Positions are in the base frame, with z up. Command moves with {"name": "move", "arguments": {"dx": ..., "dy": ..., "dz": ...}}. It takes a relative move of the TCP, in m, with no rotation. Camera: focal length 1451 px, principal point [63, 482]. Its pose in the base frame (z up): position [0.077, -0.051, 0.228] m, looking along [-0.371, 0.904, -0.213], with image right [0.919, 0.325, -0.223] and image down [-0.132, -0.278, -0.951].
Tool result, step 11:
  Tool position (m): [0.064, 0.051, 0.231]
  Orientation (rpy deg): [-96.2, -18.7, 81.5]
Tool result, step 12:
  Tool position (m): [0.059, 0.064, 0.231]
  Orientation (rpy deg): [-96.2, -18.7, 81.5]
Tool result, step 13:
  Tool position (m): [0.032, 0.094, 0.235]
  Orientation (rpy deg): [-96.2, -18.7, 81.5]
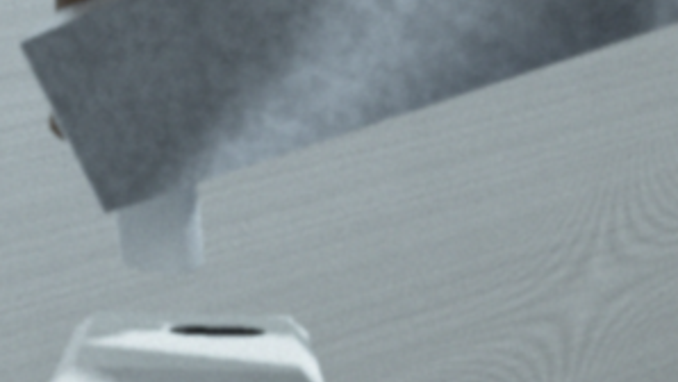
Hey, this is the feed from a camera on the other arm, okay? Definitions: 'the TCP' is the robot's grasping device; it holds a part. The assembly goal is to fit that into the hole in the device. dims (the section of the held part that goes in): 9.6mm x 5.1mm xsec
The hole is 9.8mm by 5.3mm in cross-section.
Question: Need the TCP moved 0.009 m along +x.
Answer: {"name": "move", "arguments": {"dx": 0.009, "dy": 0.000, "dz": 0.000}}

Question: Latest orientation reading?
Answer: [-96.2, -18.7, 81.5]
